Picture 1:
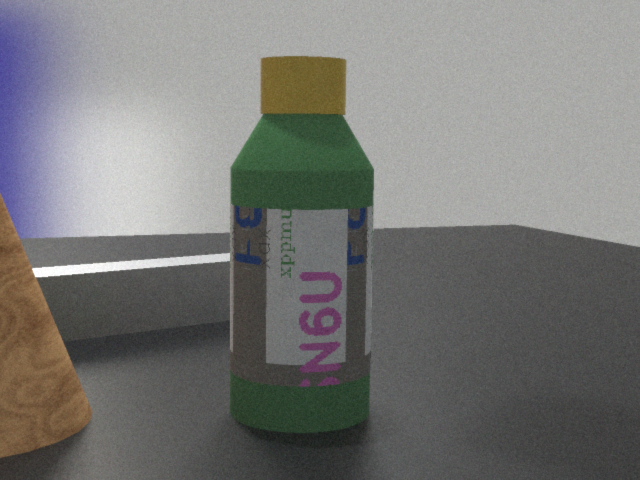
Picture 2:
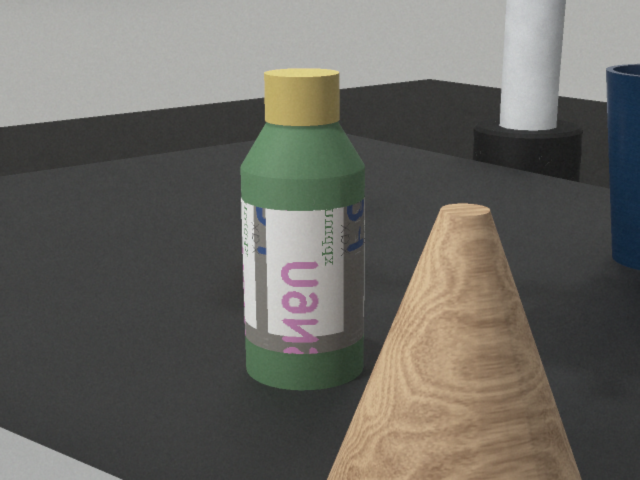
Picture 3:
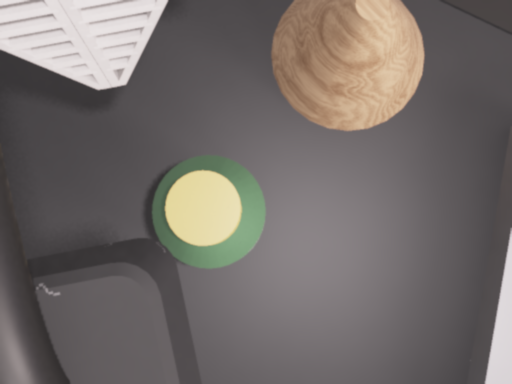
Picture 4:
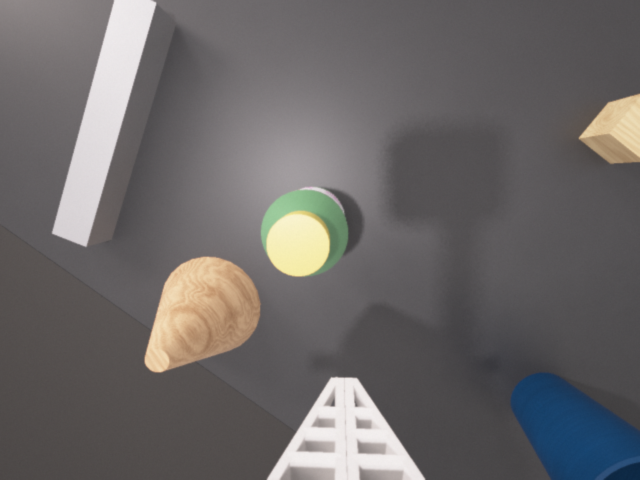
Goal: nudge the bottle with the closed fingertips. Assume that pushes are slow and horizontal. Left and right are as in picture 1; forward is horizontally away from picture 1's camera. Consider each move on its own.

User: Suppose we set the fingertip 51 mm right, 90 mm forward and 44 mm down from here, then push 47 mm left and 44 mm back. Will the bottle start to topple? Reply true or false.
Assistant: true

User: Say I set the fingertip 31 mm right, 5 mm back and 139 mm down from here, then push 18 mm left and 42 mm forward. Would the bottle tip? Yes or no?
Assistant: No

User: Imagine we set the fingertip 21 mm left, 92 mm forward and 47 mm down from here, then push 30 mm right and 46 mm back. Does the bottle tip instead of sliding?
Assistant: Yes

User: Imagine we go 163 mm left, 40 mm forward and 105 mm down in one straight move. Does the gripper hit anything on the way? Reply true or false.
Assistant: true

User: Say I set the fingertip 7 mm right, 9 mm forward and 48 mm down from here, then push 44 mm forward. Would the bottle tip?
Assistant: Yes
